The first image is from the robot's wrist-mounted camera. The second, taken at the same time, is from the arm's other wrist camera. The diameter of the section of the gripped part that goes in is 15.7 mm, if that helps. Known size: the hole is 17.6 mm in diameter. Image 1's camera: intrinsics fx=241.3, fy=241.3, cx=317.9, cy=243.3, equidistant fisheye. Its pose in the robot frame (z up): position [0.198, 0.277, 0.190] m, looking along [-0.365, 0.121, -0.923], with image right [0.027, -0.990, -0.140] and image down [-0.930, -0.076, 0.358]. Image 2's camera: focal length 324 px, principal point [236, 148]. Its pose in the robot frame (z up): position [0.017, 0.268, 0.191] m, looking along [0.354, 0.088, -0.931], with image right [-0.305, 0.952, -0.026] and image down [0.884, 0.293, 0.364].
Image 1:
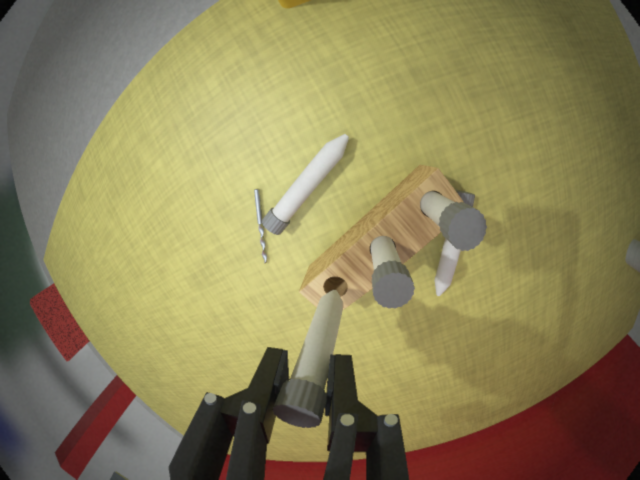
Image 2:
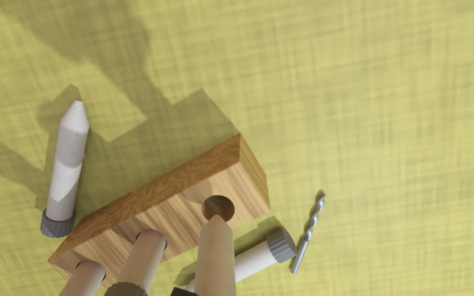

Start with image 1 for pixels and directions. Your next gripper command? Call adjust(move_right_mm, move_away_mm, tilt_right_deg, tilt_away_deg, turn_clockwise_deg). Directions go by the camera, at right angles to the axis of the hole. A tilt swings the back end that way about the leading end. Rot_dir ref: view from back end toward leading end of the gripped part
adjust(0.0, 0.4, 4, -1, 0)
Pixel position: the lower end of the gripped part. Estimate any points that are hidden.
[334, 292]
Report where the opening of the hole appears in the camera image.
[335, 287]
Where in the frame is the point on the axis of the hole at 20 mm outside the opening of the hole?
[333, 303]
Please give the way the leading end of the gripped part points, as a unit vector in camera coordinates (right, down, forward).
[0.21, -0.36, 0.91]
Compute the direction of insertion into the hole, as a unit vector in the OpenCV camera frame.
[0.14, -0.36, 0.92]
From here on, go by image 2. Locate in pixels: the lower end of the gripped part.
[216, 217]
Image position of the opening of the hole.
[218, 209]
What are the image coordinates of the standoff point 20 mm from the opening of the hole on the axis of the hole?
[214, 232]
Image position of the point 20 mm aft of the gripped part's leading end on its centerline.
[216, 243]
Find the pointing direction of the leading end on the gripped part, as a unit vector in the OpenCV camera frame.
[-0.04, -0.37, 0.93]
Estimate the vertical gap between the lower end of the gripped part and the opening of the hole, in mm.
7.2 mm
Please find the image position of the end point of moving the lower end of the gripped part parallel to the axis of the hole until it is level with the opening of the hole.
[217, 210]
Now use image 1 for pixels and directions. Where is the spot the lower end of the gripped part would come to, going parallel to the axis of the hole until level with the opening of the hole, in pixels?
[335, 286]
